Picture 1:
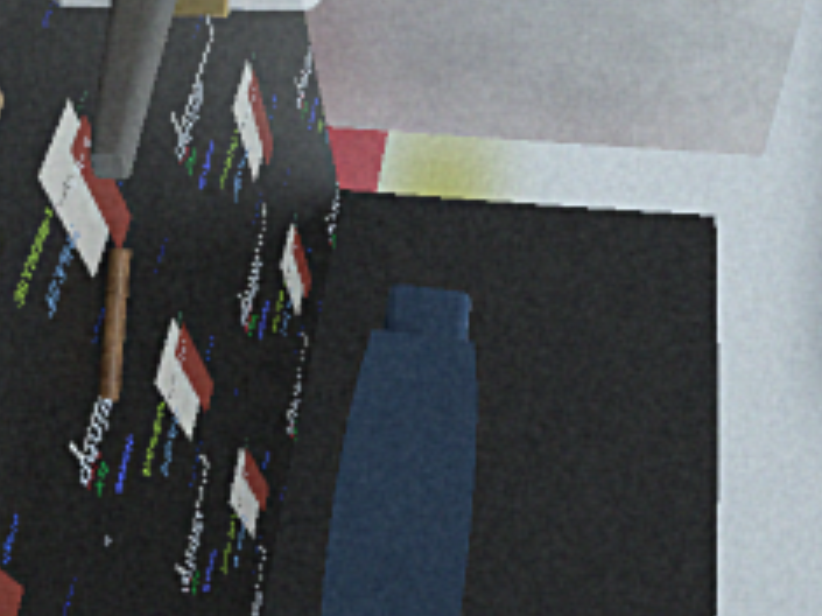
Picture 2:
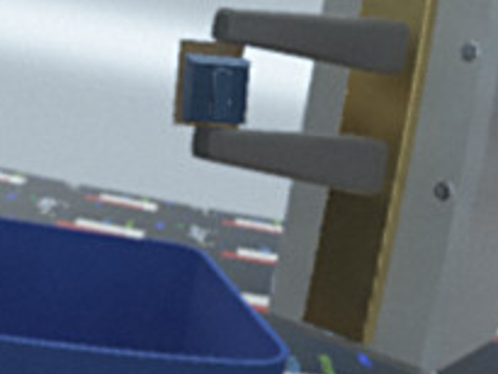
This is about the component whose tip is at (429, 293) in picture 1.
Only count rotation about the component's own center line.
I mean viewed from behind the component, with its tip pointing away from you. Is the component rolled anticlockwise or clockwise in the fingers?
Clockwise
